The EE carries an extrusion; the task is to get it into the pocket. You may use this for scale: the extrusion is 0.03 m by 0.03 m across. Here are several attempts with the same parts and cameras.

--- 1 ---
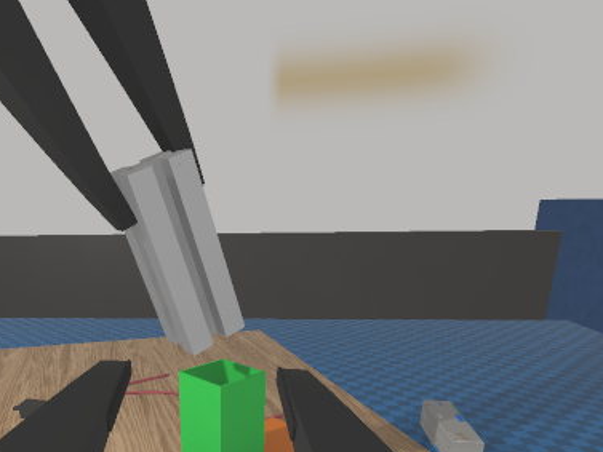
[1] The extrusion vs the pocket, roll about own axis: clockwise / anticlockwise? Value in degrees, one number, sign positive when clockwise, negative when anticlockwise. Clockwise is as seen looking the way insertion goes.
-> 12.4

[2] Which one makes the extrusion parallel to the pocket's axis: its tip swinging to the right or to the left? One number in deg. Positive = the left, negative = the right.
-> 16.2

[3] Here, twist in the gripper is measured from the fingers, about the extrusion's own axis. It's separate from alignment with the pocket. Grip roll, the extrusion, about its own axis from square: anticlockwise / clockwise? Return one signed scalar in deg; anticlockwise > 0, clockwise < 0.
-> -12.4

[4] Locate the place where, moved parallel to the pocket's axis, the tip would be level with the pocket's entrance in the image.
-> [205, 378]

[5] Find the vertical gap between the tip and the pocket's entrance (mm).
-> 24 mm

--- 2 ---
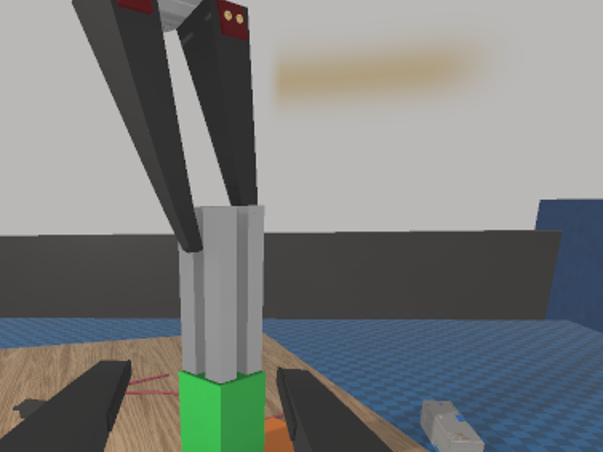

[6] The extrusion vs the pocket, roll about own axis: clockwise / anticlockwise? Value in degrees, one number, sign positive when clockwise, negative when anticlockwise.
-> 0.0

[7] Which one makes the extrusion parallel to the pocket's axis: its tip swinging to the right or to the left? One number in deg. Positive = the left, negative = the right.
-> 0.0

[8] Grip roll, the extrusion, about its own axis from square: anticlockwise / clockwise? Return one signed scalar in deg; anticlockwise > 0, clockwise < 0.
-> 0.0

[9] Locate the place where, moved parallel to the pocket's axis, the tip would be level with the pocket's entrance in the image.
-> [221, 371]

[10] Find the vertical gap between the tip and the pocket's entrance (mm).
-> 1 mm

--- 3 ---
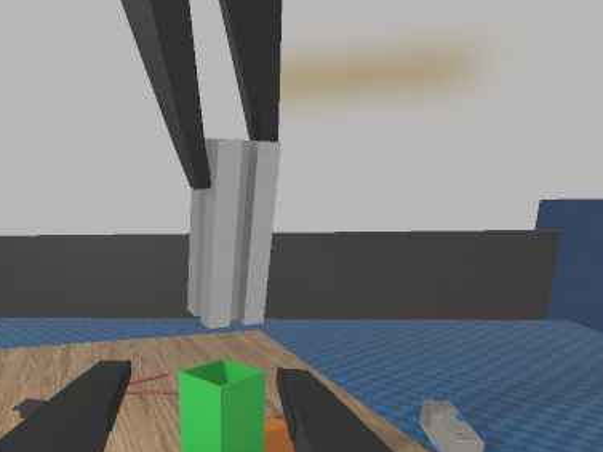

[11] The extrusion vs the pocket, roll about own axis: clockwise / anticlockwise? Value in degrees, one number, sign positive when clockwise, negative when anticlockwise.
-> 18.9

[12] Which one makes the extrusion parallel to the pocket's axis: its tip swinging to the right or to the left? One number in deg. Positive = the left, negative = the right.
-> -3.8

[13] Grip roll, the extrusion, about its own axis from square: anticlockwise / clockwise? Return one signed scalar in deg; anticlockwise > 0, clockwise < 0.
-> -18.9

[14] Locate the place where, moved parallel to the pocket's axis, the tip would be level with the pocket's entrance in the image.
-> [224, 370]

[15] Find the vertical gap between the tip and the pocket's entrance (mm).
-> 30 mm

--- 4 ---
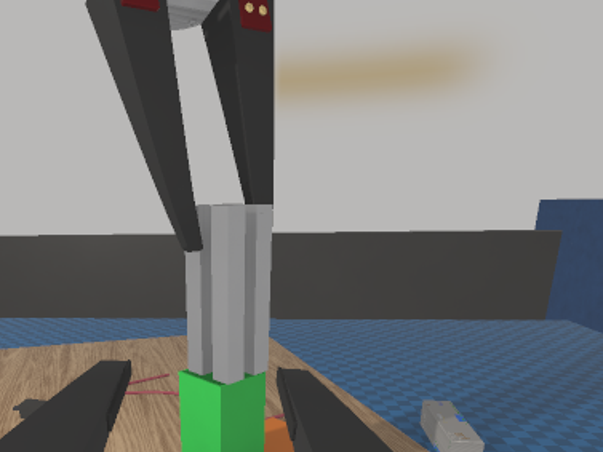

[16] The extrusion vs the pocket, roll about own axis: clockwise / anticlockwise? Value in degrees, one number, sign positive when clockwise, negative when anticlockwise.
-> -1.4

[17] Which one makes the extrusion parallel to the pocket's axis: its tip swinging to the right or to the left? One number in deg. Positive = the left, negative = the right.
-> -0.2

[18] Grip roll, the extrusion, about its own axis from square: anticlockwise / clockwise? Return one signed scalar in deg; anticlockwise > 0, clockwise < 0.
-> 11.5

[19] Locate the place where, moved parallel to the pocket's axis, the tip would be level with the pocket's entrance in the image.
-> [228, 373]

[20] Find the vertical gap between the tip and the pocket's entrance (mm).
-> 2 mm

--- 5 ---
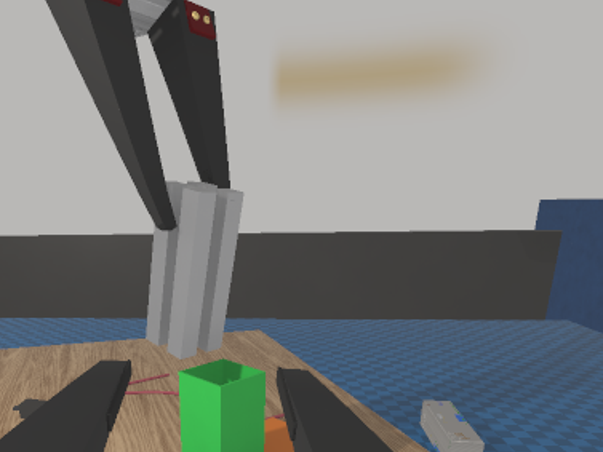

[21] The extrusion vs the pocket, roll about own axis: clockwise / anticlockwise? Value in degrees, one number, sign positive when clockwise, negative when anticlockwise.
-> -2.2

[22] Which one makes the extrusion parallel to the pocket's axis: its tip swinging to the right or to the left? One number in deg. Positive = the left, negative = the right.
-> -7.9

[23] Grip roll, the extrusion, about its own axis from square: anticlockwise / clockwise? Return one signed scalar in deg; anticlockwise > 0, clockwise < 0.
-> 0.7

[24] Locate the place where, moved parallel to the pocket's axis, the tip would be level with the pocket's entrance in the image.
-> [184, 363]

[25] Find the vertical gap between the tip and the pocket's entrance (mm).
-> 12 mm

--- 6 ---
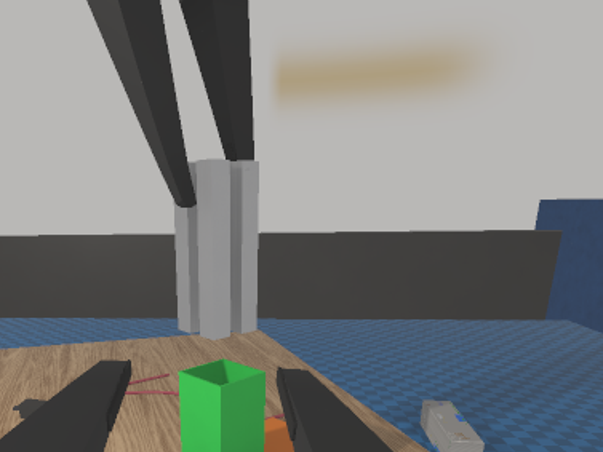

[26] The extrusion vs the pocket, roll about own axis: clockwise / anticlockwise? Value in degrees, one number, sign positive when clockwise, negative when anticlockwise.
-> 2.4

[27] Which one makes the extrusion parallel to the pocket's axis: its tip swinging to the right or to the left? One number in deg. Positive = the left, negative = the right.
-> 0.0

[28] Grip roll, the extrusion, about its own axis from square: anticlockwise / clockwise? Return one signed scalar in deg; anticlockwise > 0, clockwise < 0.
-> 0.0

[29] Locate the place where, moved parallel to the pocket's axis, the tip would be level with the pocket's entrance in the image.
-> [217, 367]

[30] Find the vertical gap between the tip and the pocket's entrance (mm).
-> 21 mm
